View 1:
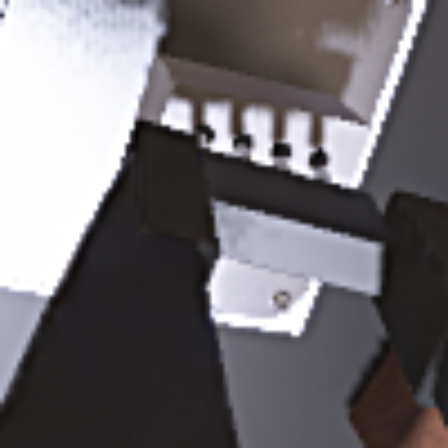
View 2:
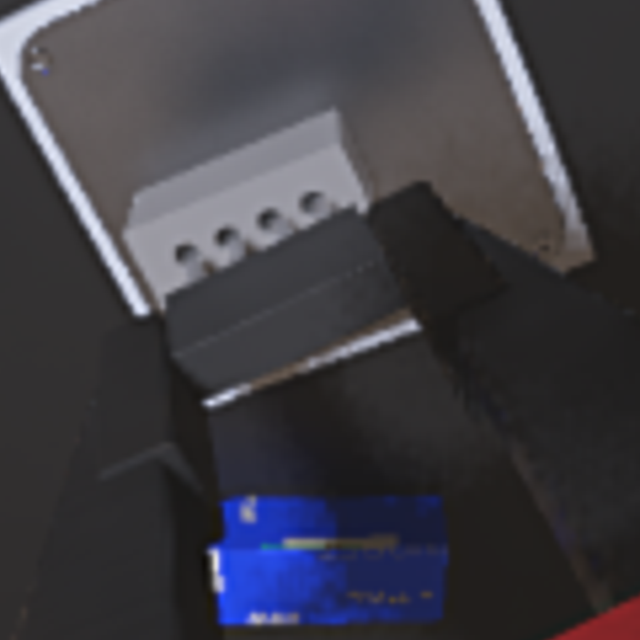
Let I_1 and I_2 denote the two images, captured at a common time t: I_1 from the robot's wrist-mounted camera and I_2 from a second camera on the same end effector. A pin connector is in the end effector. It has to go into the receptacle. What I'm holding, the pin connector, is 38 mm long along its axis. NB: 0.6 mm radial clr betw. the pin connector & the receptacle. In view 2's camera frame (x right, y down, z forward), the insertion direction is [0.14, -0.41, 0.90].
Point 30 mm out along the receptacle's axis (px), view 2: [242, 318]
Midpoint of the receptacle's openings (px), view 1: [263, 147]
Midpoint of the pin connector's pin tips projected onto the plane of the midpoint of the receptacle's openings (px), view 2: [259, 225]
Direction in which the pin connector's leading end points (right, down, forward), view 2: [-0.01, -0.32, 0.95]
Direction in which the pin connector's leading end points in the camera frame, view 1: [-0.01, -0.32, 0.95]

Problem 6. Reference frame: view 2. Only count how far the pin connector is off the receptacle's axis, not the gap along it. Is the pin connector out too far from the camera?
No

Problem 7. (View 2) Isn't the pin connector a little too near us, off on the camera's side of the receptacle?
Yes

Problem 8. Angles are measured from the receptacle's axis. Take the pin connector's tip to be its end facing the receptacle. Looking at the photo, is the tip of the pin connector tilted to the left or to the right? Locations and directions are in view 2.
To the left.

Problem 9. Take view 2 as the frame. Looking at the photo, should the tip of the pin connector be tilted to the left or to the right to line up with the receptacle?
To the right.
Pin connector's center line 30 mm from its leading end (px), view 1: [283, 226]
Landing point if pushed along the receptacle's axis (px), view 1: [253, 148]

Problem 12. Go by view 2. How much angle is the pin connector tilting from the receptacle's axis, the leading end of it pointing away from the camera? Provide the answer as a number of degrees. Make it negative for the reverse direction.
6
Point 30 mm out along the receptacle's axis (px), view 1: [317, 217]
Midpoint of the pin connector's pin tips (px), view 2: [258, 237]
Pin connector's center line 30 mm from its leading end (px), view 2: [283, 310]
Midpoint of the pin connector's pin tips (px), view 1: [260, 158]
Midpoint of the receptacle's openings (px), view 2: [249, 231]
